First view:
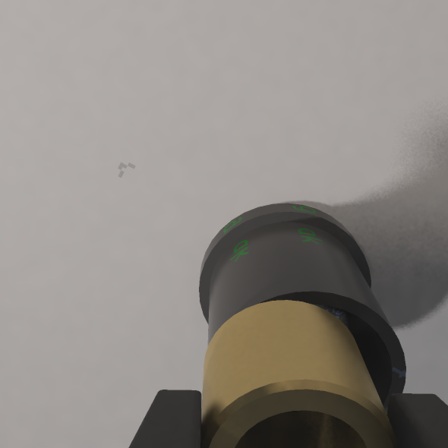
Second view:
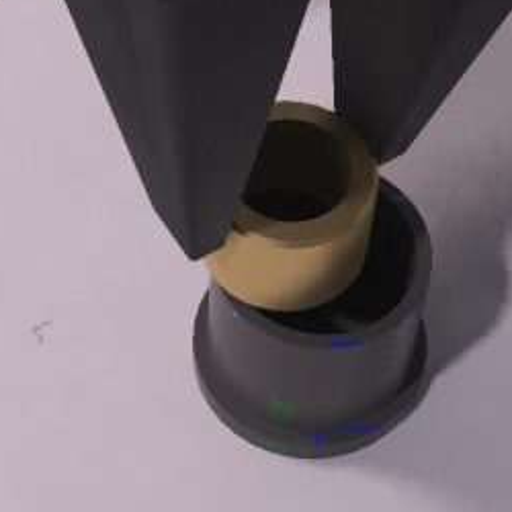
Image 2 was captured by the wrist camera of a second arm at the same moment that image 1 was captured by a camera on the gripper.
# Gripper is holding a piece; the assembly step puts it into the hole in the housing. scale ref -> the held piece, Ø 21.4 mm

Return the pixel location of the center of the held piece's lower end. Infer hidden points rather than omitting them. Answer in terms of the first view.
(281, 368)
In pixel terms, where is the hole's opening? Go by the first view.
(306, 379)
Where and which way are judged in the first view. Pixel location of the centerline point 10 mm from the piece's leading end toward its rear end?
(292, 428)
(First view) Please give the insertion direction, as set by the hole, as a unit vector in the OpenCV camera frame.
[0.01, -0.27, 0.96]
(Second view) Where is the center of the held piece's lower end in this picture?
(283, 237)
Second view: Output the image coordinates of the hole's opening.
(321, 250)
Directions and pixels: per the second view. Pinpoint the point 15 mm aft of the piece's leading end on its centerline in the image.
(290, 170)
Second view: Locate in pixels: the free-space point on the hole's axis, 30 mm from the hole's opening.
(340, 112)
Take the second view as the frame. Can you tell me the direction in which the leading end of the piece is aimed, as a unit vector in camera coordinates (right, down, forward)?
[-0.05, 0.57, 0.82]
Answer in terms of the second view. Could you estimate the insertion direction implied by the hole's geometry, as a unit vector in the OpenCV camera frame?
[-0.04, 0.57, 0.82]
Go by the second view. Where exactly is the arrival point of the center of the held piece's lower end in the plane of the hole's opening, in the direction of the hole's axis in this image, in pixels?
(282, 245)
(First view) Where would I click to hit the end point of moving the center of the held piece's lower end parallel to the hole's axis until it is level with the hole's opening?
(280, 359)
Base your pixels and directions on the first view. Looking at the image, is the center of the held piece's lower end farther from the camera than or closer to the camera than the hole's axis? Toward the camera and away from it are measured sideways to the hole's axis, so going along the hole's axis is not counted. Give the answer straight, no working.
closer
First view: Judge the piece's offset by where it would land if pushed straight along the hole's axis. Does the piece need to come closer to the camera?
No.
